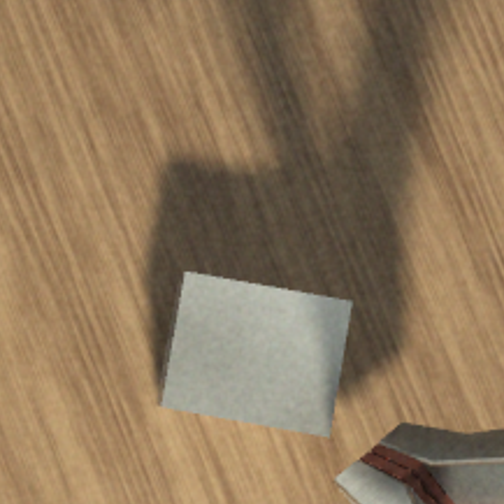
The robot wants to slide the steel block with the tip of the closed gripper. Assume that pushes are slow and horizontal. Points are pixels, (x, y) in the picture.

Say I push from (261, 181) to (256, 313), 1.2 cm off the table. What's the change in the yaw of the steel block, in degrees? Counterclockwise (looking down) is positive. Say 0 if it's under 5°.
0
